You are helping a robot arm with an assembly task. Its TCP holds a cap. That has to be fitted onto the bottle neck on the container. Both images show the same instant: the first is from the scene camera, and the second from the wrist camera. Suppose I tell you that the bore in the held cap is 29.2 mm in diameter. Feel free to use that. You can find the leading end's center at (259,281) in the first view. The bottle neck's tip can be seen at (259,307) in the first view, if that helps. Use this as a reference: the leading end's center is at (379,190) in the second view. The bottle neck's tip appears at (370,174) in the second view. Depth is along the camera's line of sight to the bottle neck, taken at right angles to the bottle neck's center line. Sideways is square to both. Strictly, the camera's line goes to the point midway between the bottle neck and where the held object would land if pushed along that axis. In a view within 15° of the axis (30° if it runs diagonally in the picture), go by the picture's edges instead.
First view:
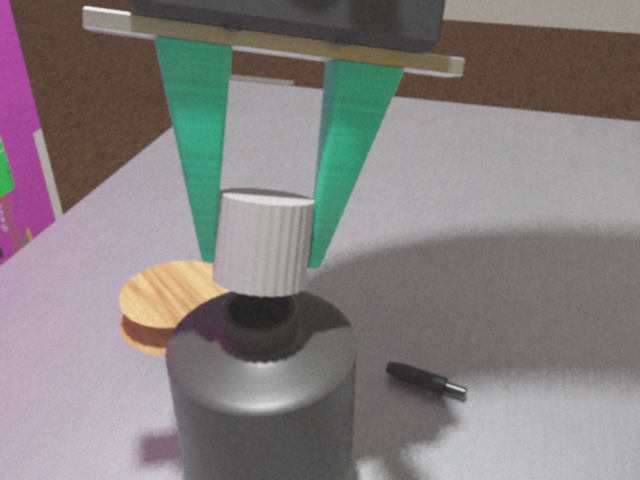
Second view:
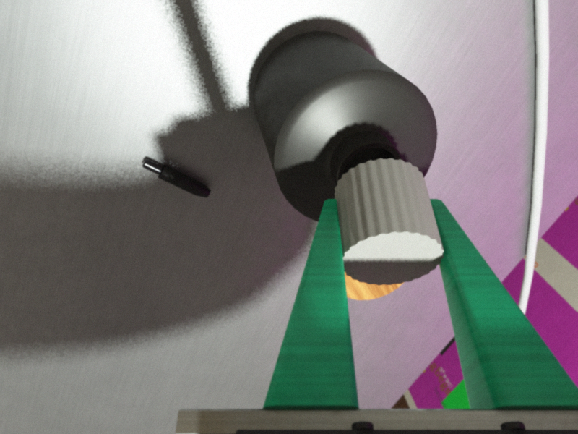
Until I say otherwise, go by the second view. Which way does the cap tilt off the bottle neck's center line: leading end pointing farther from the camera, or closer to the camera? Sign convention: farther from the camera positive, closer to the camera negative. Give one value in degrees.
-10
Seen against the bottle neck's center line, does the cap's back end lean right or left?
Left
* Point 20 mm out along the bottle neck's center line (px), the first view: (256,262)
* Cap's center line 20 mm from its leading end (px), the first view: (264,226)
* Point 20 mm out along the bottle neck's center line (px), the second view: (389,200)
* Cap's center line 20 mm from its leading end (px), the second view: (386,234)
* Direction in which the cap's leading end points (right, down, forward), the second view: [0.00, -0.79, 0.61]
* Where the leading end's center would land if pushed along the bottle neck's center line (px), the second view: (369,176)
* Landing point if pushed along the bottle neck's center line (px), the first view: (260,305)
